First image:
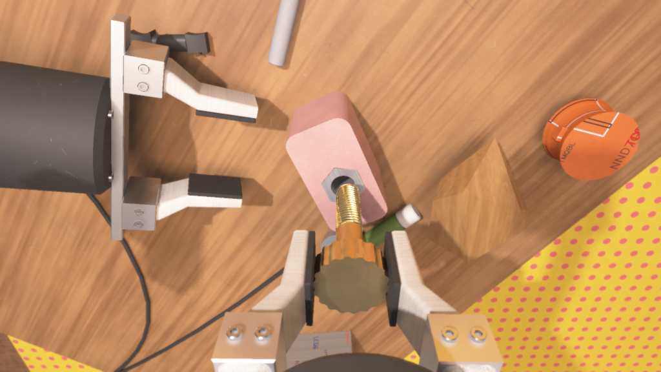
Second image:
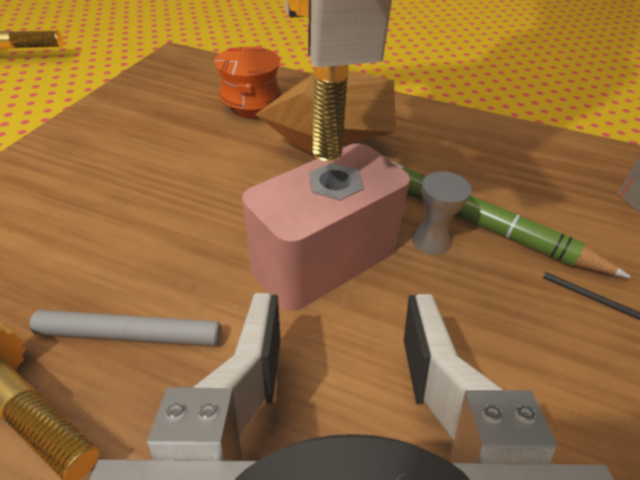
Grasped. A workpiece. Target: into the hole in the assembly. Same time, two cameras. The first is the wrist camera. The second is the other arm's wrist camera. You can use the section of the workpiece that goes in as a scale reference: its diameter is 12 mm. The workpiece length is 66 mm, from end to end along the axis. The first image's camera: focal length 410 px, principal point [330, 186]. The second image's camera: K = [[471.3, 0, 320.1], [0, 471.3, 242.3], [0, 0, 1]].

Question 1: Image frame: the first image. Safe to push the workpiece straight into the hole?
No. Move the workpiece 2 mm to the left and 3 mm further from the camera. Then guide it straight in.
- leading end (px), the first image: [347, 193]
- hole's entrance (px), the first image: [343, 186]
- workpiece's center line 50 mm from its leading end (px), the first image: [349, 258]
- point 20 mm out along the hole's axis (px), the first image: [343, 207]
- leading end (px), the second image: [327, 153]
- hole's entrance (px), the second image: [335, 179]
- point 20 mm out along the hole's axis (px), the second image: [338, 138]
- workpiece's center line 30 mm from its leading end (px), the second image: [330, 81]
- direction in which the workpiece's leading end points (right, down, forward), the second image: [-0.03, 0.69, 0.72]
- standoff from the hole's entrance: 12 mm
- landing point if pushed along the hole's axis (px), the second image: [326, 177]
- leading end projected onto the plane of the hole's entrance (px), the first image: [347, 181]
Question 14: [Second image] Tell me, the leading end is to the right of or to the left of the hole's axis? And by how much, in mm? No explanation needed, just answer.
left, 4 mm
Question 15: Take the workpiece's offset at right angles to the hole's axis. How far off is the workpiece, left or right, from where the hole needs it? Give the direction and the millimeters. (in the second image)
4 mm left
